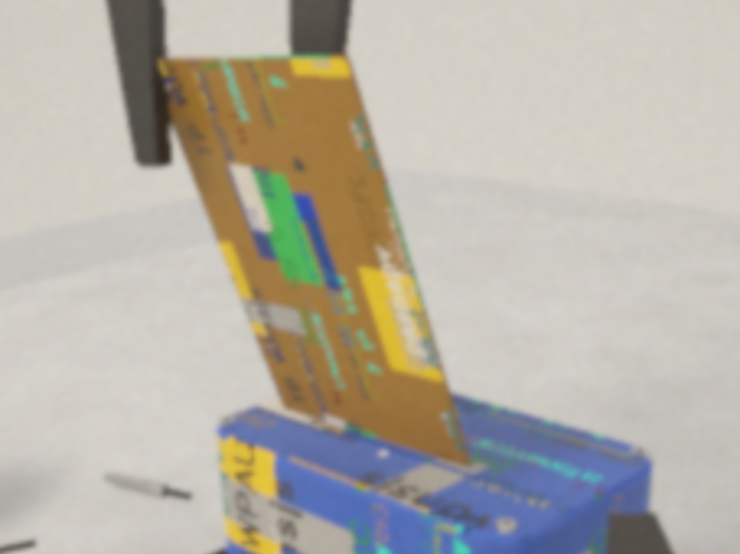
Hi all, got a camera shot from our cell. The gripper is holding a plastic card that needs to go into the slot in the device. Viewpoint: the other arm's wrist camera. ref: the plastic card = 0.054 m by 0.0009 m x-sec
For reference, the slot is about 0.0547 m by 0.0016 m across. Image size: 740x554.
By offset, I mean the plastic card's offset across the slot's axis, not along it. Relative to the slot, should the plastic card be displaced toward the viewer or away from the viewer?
Away from the viewer
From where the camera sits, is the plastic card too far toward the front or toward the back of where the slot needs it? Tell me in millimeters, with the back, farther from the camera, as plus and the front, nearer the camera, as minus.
-5 mm
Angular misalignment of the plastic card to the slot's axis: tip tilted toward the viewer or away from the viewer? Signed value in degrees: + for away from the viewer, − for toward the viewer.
15.4
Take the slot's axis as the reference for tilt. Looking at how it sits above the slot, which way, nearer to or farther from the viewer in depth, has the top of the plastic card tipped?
Toward the viewer
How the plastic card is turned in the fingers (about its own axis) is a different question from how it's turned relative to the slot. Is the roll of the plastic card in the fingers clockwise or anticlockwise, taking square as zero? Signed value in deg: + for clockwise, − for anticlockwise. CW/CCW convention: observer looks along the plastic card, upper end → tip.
16.1
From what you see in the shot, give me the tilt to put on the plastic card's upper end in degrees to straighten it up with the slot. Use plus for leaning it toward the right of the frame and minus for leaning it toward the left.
14.2°
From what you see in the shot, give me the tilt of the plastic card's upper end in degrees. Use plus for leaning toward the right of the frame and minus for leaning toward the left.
-14.2°
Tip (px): [371, 436]
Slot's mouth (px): [395, 449]
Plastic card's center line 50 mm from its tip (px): [298, 231]
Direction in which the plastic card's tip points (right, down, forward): [0.24, 0.76, 0.60]
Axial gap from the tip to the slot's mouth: 5 mm
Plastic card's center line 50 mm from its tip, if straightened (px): [364, 200]
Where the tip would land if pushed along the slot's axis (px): [372, 459]
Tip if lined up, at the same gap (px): [394, 426]
